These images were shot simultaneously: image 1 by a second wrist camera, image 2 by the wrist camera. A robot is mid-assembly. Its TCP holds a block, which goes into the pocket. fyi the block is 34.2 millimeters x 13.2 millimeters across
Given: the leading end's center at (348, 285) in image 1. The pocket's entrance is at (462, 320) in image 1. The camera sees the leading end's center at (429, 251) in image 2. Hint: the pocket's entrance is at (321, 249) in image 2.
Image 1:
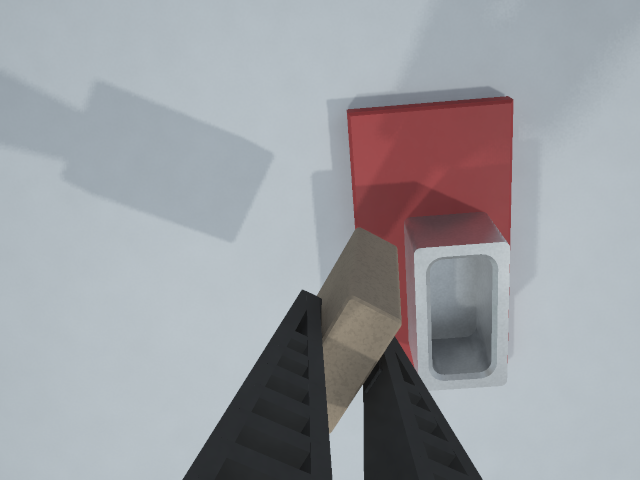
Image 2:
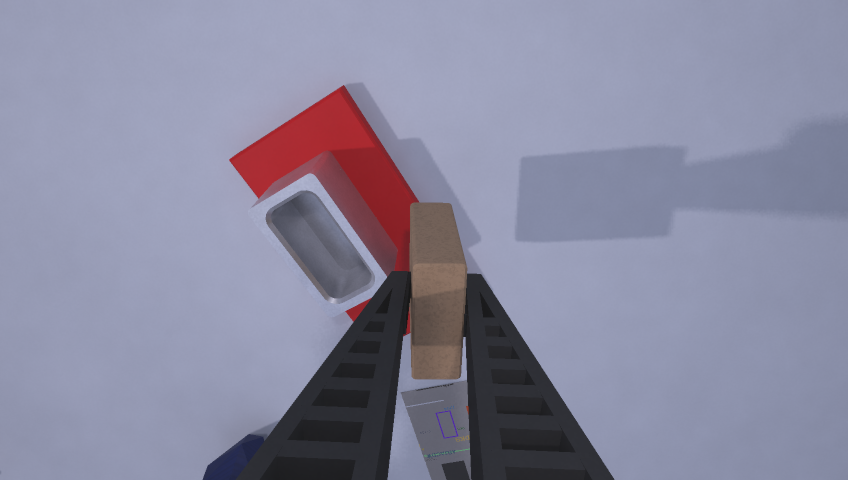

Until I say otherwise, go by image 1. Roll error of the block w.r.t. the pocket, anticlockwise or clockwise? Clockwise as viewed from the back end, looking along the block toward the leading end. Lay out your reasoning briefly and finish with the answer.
Across its leading end, its midline runs from (330, 275) to (367, 294)
Matched to the pocket, that would run from (328, 286) to (369, 284)
So it's rolled about 32° clockwise
So: Clockwise

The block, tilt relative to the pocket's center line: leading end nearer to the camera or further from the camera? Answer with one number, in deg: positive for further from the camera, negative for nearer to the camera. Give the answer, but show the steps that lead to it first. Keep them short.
Leading end at (348, 285)
30 mm back along its center line: (342, 337)
If it were straight, that would be at (352, 338)
The difference has a component of 3.6 px nearer to the camera
At about 3.67 px/mm, that's 3.6 / 3.67 = 1.0 mm
Its back end leans asin(1.0 / 30) = 2° that way, so its leading end points further from the camera
So: 2

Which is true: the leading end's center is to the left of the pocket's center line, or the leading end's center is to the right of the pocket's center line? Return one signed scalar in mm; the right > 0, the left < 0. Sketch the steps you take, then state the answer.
Leading end at (348, 285), pocket at (462, 320)
Gap along the axis ≈ 5.4 mm
Pushed straight in, it lands at (348, 277)
Its miss has a component of 100.3 px to the left
Scale that way ≈ 3.4 px/mm
Offset = 100.3 / 3.4 = 29.5 mm
So: -29.5

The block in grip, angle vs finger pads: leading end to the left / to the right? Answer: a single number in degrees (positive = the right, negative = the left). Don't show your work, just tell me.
4

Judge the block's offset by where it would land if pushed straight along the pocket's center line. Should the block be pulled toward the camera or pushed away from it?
pushed

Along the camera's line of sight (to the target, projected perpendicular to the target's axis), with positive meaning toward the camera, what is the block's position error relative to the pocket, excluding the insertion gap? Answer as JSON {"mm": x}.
{"mm": 22.4}

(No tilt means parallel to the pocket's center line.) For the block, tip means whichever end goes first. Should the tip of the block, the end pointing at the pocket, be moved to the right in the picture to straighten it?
No

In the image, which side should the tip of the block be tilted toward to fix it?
Left
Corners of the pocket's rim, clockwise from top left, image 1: (430, 262), (493, 257), (492, 374), (433, 378)
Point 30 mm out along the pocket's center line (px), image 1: (485, 376)
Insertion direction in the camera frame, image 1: [0.00, -0.36, 0.93]
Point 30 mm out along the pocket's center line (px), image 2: (299, 295)
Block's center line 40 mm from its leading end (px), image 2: (437, 316)
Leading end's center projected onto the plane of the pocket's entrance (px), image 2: (430, 244)

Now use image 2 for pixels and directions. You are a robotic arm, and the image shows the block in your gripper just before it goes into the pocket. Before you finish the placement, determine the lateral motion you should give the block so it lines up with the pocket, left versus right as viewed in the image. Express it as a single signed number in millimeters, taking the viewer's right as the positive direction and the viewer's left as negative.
-34.8 mm

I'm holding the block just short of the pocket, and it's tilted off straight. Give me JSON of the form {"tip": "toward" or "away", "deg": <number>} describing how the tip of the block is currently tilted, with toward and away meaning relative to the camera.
{"tip": "away", "deg": 2}

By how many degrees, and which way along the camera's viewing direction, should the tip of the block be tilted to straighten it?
2° toward the camera
